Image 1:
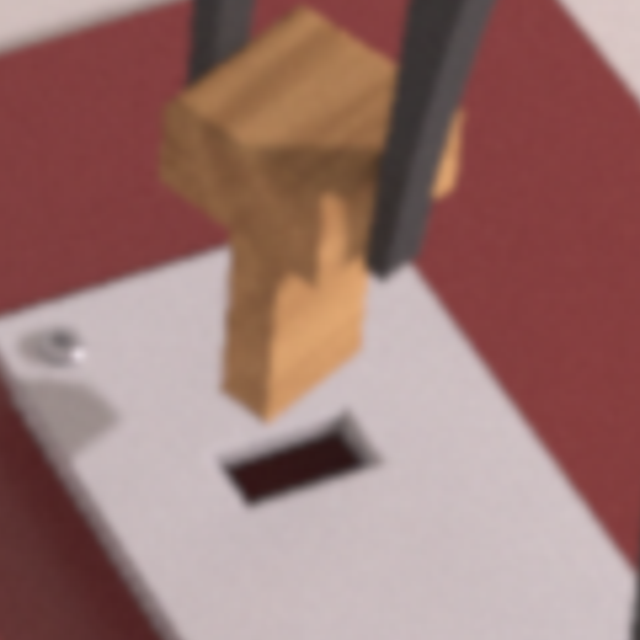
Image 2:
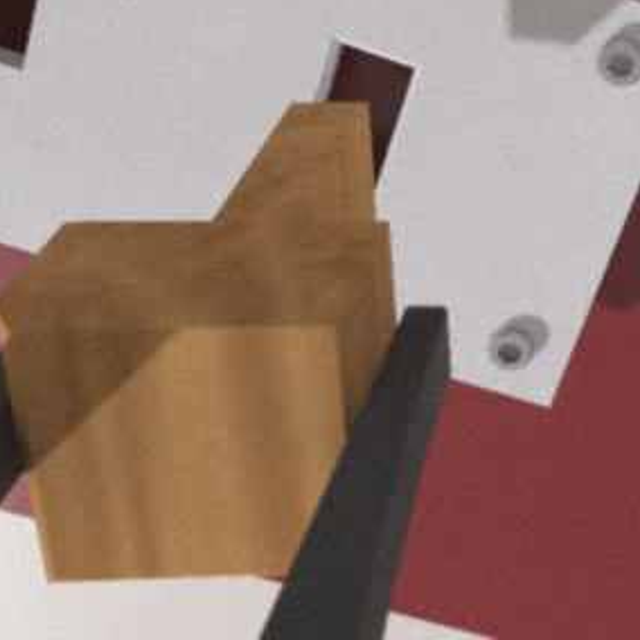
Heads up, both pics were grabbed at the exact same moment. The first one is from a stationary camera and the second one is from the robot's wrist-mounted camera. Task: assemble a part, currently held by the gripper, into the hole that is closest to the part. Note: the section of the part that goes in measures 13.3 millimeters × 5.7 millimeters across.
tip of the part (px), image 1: (290, 371)
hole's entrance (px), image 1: (294, 457)
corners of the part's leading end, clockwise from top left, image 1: (219, 391), (313, 317), (361, 351), (266, 425)
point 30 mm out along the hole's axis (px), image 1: (331, 246)
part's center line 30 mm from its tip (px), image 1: (308, 147)
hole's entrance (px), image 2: (354, 127)
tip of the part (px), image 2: (336, 179)
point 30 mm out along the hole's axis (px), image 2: (235, 309)
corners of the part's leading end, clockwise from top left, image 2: (291, 102), (368, 102), (379, 252), (306, 252)
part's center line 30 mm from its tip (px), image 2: (224, 395)
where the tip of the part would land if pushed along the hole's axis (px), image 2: (373, 121)
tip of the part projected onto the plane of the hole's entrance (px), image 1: (277, 450)

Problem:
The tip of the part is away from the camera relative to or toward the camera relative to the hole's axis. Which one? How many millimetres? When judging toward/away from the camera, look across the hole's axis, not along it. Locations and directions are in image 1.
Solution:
away, 0.4 mm

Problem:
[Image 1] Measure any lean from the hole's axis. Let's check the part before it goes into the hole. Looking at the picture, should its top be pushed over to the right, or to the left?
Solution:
Right

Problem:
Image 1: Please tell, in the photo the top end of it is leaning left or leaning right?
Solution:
left

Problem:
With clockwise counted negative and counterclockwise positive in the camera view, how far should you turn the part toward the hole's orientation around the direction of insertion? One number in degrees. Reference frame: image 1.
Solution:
-19°

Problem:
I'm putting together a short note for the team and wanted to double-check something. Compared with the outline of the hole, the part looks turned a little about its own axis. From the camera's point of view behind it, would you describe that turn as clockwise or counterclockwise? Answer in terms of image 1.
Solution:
Counterclockwise

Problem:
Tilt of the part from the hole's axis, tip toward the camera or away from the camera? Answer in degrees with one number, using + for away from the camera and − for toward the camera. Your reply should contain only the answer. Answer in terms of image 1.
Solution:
-1
